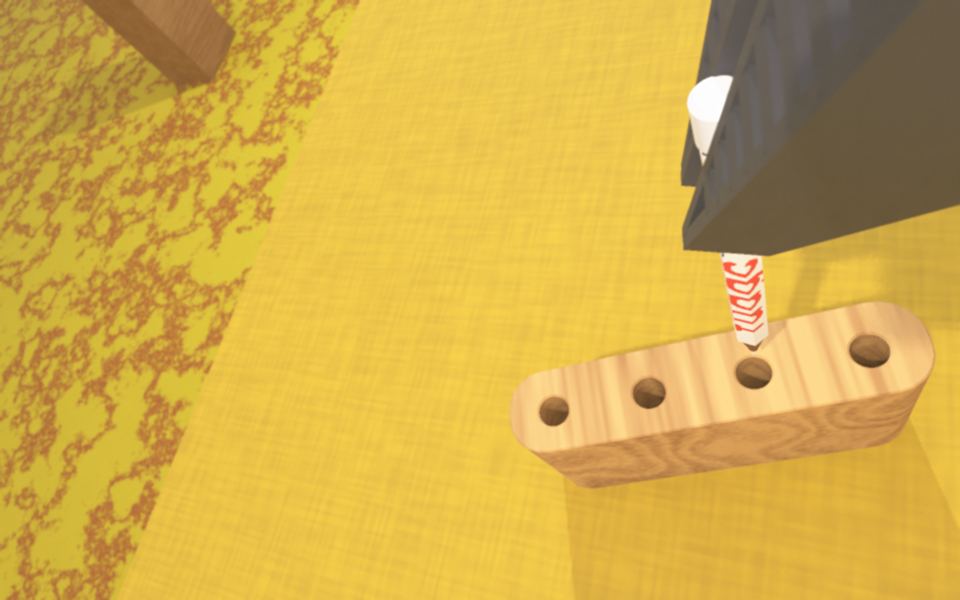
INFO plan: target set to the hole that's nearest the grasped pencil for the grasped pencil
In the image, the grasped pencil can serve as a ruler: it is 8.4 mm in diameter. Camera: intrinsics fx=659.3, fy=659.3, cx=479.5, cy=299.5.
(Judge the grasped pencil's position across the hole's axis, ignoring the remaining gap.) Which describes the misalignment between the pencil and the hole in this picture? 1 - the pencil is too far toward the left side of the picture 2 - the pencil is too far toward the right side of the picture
2
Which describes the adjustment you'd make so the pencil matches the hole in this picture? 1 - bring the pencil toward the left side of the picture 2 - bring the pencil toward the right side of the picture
1
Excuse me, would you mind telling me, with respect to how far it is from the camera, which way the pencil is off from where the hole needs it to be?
Too far from the camera
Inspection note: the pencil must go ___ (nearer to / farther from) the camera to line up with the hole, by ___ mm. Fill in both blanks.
Nearer to, 1.9 mm
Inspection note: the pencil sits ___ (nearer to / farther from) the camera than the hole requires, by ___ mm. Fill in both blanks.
Farther from, 1.9 mm
